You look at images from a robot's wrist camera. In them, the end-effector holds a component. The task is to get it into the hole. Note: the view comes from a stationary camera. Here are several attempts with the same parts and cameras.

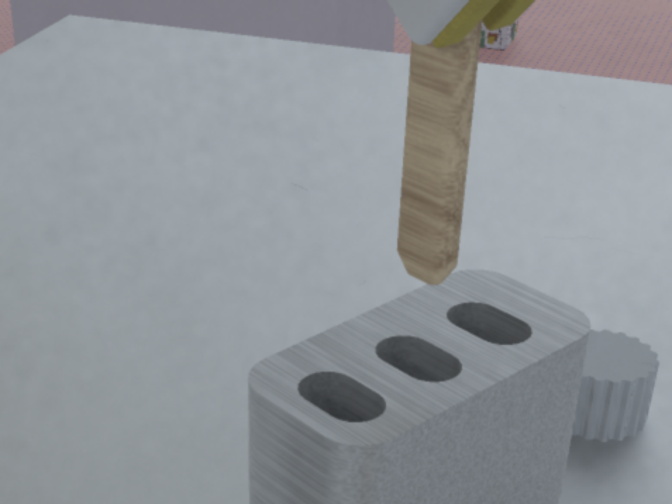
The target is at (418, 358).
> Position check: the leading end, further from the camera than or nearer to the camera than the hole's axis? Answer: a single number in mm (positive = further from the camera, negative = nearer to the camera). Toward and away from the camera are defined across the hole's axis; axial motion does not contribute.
0.0

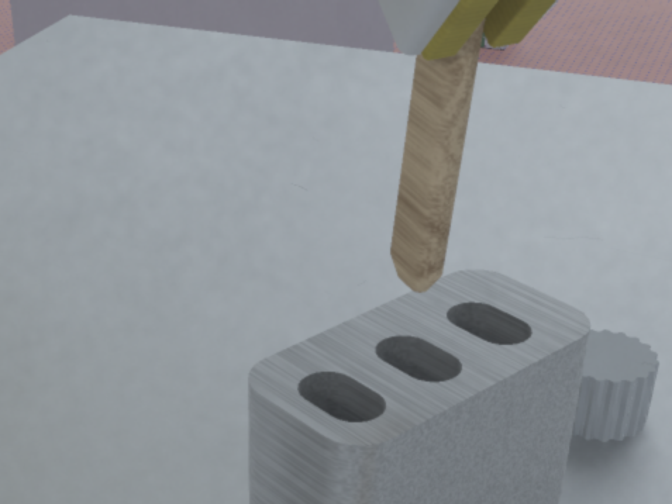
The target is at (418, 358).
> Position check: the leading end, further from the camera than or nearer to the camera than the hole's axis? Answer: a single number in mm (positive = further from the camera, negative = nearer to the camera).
-0.8

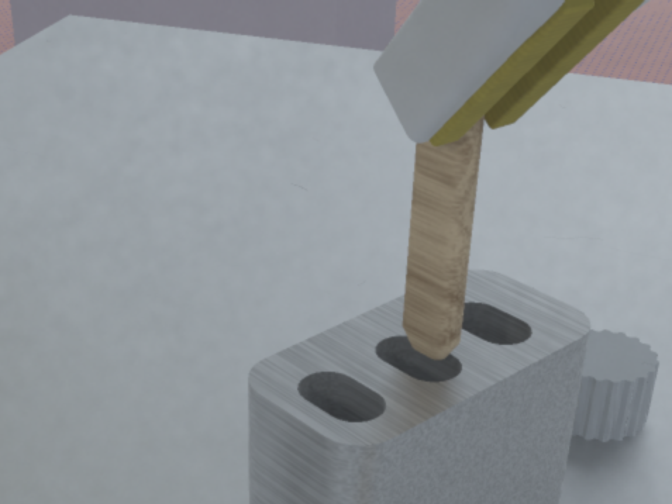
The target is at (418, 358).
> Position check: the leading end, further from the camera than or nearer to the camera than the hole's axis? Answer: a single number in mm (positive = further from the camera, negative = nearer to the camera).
1.5

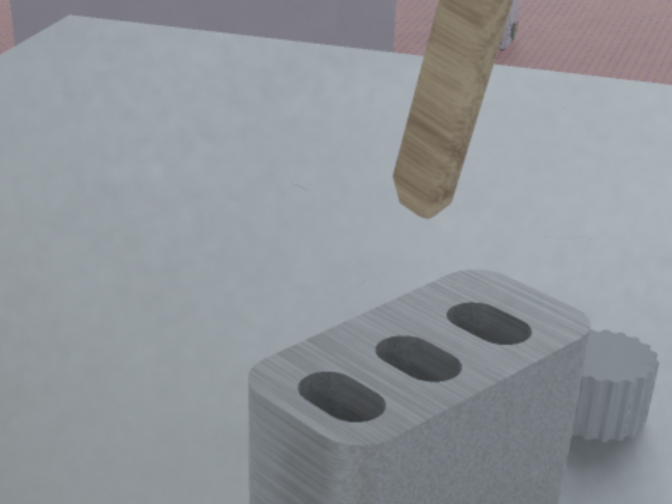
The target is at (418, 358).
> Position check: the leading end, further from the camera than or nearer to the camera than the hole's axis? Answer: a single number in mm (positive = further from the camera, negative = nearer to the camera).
2.4

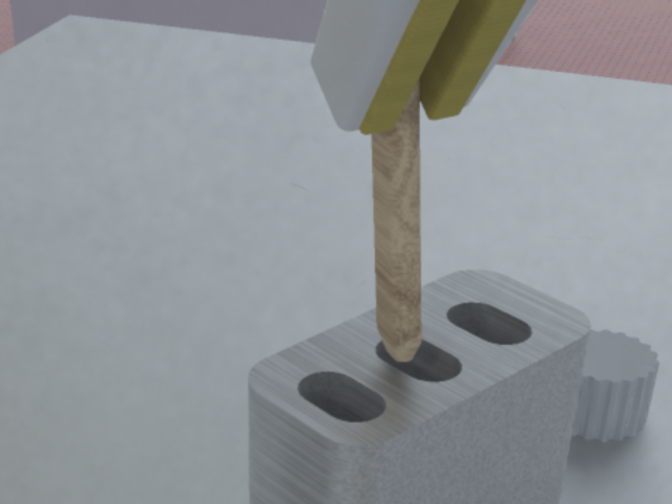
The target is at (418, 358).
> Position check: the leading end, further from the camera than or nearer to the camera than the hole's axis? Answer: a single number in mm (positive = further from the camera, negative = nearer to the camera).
-2.1

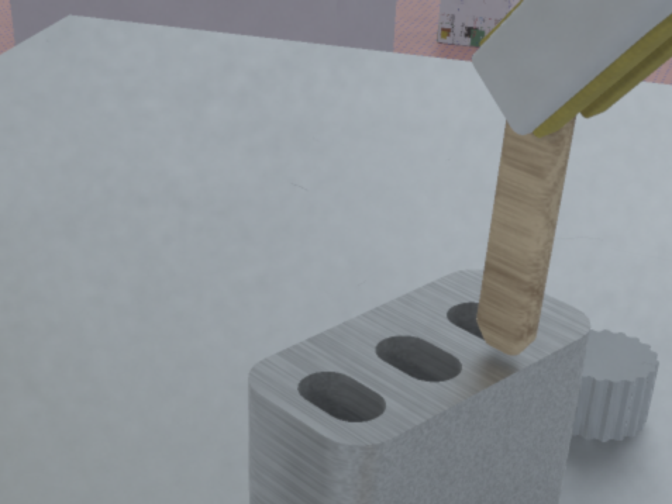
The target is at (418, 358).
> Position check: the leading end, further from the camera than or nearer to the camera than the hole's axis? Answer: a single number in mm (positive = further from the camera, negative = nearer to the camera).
4.2
